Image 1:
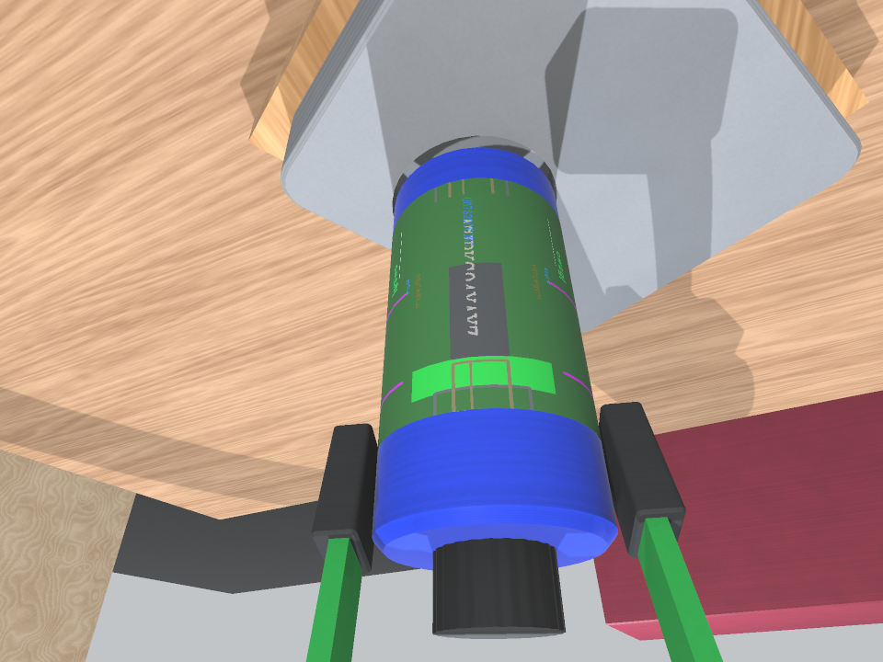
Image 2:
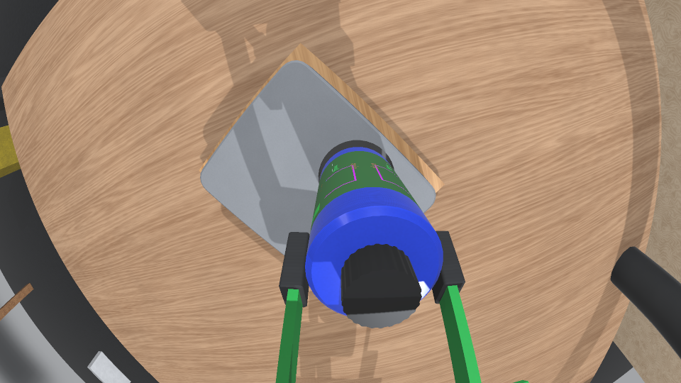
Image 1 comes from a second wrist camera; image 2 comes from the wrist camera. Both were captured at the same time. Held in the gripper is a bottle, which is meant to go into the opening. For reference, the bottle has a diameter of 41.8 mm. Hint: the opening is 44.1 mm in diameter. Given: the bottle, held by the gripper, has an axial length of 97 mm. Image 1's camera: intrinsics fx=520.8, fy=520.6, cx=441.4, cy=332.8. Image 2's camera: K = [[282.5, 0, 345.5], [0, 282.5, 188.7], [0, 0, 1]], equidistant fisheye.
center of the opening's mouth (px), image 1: (474, 207)
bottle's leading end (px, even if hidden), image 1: (474, 210)
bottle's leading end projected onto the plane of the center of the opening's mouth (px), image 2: (356, 181)
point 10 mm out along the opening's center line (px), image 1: (477, 234)
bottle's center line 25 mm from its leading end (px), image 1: (478, 284)
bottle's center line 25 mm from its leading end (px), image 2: (360, 199)
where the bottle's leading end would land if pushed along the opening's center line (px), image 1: (473, 203)

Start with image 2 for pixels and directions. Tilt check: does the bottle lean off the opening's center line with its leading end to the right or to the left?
left
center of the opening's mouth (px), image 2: (356, 178)
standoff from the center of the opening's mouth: 3 mm
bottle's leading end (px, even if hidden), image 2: (357, 182)
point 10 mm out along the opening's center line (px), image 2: (357, 183)

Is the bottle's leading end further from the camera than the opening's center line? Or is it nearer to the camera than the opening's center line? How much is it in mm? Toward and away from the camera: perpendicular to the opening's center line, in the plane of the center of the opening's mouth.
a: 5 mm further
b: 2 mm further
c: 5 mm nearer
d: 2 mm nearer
b

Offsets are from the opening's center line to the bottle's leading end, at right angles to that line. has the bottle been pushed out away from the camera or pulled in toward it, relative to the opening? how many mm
pushed out away from the camera, 2 mm
